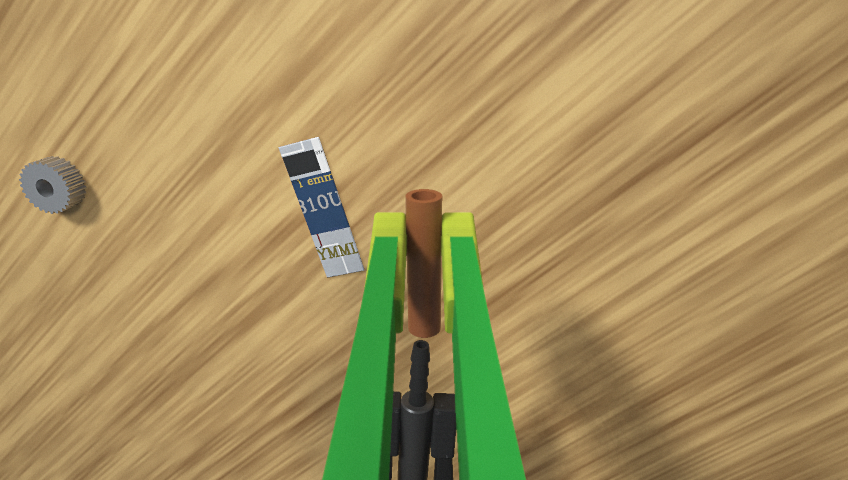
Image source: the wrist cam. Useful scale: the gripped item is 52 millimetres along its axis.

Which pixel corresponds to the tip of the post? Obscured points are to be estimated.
[421, 345]

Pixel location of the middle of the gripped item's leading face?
[424, 328]

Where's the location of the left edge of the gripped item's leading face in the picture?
[408, 328]

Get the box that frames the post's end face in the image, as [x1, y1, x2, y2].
[413, 340, 429, 350]

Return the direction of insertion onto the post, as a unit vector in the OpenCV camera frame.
[-0.05, 0.88, 0.47]

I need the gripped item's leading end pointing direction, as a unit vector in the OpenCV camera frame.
[0.00, 0.89, 0.45]

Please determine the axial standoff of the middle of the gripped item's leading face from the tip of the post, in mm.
10.3

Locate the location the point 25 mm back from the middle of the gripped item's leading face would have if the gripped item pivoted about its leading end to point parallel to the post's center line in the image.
[428, 269]

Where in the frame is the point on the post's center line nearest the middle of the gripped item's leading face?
[422, 322]

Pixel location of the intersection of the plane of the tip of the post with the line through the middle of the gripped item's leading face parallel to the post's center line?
[423, 351]

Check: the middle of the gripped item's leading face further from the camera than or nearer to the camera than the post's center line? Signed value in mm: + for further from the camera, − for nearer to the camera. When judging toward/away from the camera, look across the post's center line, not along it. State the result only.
-3.4

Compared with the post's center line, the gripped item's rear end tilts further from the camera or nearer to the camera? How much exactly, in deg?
1.2 deg further
